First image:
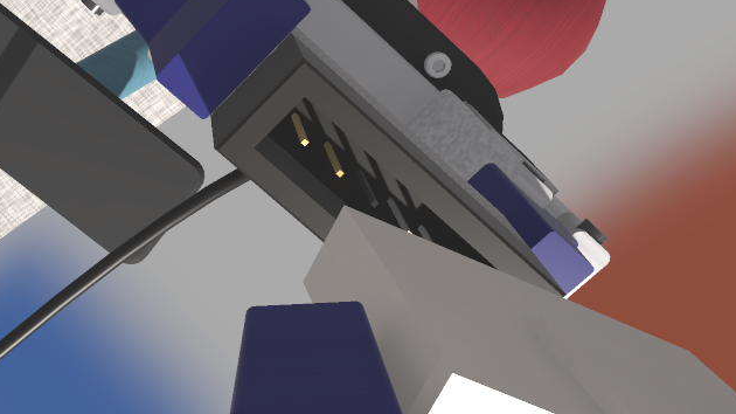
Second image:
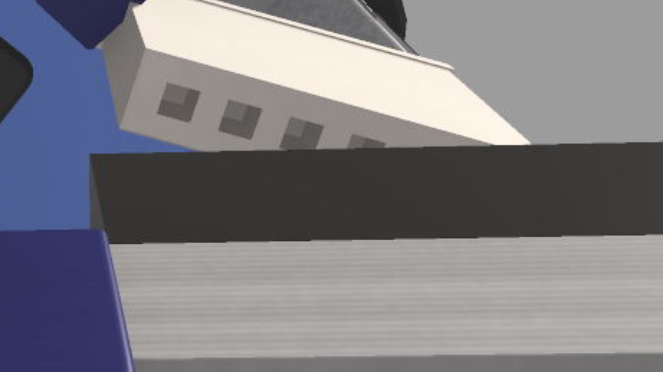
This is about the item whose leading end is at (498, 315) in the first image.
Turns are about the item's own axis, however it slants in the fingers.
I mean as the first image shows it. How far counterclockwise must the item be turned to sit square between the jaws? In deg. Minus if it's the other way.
29
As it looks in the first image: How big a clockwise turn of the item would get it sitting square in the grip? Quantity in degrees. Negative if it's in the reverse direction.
-29
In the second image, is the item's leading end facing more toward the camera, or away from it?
toward
